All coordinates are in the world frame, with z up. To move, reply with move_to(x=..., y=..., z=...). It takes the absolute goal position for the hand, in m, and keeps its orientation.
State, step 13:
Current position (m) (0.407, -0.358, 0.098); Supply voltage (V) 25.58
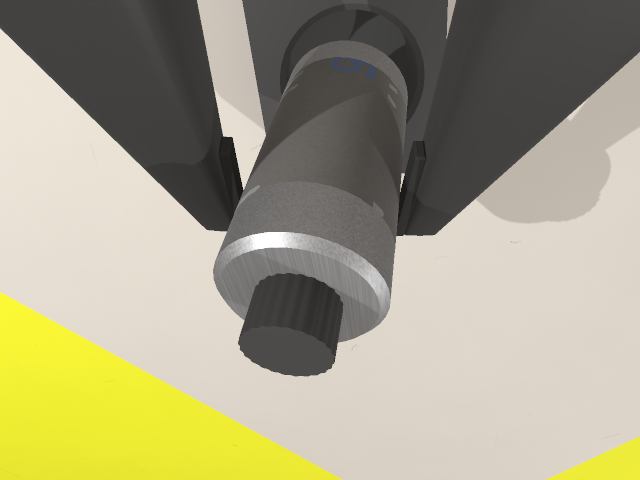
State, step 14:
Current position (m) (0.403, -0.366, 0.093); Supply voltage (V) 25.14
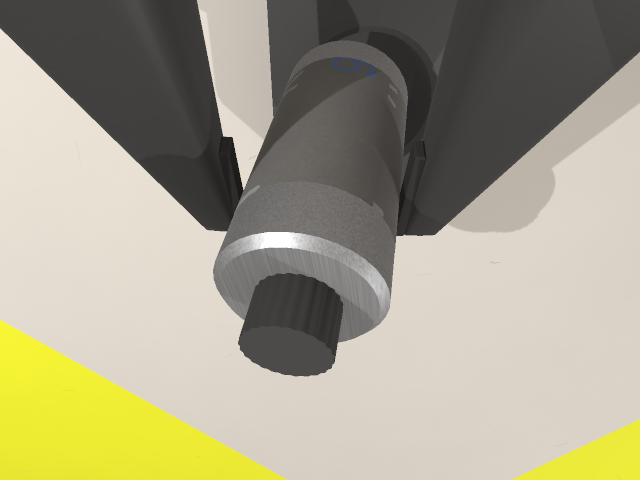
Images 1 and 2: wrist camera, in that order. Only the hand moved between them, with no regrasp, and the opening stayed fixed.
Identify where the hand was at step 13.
(0.407, -0.358, 0.098)
